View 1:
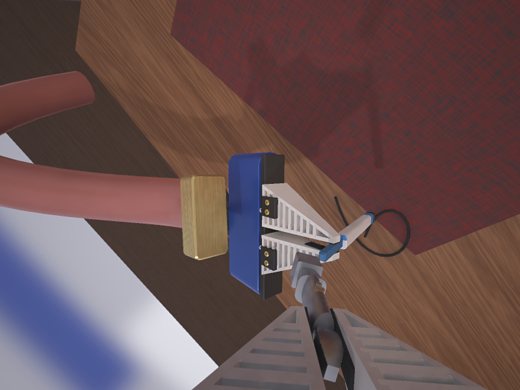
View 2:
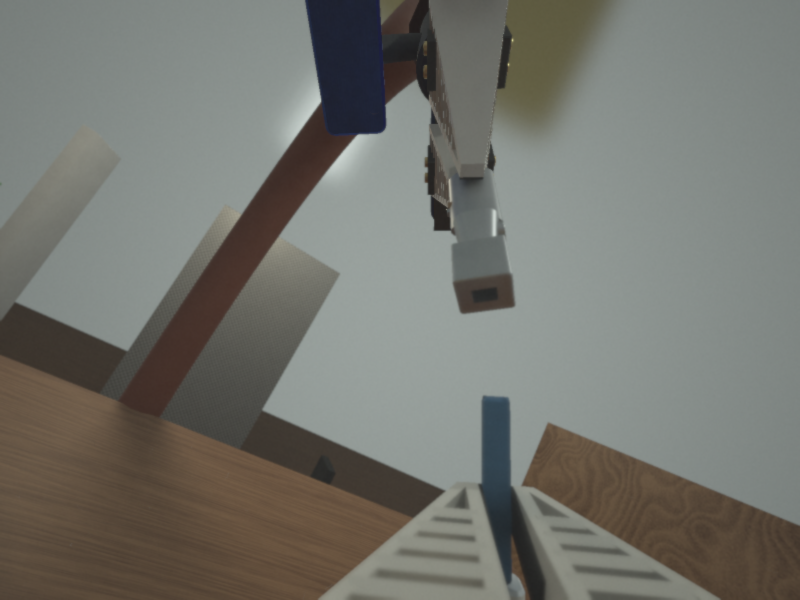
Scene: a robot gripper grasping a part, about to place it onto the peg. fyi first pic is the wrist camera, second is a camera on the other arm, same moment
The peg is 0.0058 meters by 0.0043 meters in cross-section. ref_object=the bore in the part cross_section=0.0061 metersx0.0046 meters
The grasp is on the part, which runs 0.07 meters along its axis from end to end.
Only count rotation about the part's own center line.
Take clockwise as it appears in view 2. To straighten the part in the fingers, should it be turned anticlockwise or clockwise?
clockwise
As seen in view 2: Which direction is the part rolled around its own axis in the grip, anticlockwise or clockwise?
anticlockwise
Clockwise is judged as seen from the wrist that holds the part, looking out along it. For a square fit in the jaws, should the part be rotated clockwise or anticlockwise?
anticlockwise
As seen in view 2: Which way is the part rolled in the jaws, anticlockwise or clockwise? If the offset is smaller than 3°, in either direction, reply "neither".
anticlockwise
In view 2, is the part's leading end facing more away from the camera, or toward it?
toward
